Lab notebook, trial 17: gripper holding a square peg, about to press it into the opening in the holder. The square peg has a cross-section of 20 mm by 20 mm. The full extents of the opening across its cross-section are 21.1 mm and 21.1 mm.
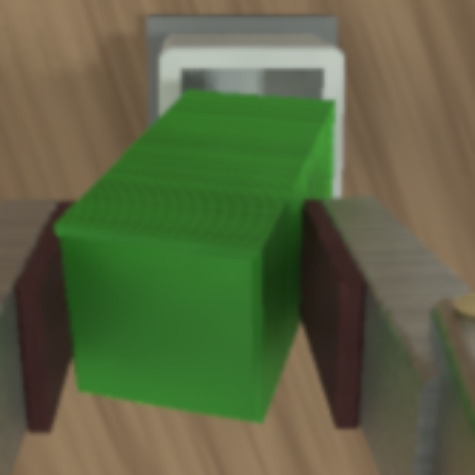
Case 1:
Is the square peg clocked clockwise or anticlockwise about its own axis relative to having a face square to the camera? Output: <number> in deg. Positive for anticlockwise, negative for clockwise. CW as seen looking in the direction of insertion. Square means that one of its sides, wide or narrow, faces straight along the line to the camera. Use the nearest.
+28.6
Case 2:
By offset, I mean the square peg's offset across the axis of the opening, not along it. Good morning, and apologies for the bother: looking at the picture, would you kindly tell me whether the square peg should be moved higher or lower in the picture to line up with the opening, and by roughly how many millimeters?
Higher, by 1 mm
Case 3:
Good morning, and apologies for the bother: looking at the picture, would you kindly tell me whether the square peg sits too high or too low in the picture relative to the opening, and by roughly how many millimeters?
Too low, by 1 mm
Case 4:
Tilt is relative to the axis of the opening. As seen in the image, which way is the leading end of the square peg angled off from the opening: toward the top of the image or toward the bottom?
top
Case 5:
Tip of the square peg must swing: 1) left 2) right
1
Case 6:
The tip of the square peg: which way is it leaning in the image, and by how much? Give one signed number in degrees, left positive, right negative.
-18.2°
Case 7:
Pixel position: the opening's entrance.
(252, 139)
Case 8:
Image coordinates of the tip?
(261, 162)
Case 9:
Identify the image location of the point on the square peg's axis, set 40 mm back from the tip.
(163, 324)
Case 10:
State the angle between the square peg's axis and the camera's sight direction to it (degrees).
27.2°
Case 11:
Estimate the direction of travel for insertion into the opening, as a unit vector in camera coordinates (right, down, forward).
[-0.08, -0.15, 0.99]
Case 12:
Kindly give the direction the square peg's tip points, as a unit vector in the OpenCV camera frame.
[0.24, -0.32, 0.92]
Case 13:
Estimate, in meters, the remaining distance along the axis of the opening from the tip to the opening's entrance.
Can't tell exactly from nearly end-on: probably 0.007 to 0.021 m. A side view would settle it.
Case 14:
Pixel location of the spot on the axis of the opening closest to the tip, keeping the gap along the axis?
(258, 157)
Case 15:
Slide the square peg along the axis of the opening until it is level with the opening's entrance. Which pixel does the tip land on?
(254, 144)
